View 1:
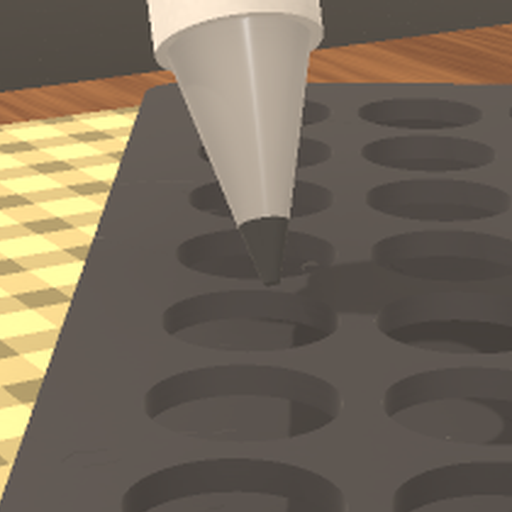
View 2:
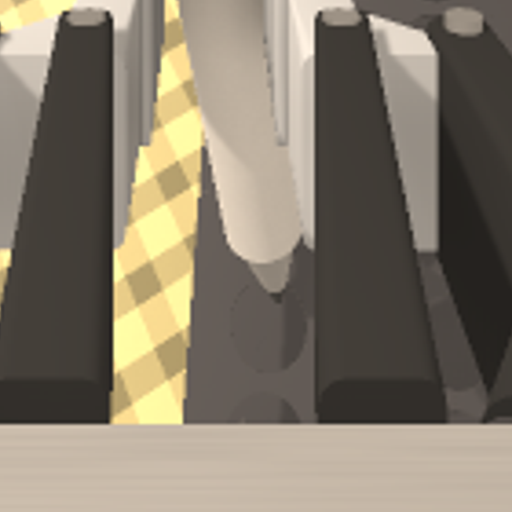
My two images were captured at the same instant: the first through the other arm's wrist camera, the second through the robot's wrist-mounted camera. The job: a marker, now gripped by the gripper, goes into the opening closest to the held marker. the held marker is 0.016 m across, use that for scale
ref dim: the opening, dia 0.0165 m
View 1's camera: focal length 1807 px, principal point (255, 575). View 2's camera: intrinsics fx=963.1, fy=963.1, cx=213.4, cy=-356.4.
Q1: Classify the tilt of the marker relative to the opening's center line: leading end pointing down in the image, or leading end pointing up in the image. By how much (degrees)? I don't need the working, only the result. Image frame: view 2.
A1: down, 32°

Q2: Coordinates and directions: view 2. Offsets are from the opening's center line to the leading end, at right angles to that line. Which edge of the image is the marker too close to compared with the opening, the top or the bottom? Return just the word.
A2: top

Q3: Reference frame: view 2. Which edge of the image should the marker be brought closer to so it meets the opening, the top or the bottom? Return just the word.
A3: bottom

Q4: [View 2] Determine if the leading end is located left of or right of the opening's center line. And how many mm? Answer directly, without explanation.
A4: right, 2.2 mm

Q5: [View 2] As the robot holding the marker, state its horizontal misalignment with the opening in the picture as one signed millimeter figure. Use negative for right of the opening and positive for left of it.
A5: -2.2 mm
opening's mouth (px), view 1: (250, 319)
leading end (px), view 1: (271, 283)
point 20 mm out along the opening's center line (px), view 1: (250, 99)
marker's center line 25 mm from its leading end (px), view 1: (236, 24)
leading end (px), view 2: (278, 300)
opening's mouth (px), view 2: (268, 325)
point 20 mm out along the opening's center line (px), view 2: (268, 323)
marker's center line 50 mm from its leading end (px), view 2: (245, 128)
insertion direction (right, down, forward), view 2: [0.05, 0.59, 0.81]
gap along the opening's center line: 1.9 mm
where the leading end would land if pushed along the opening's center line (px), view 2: (278, 300)
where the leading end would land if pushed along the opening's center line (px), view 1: (271, 303)
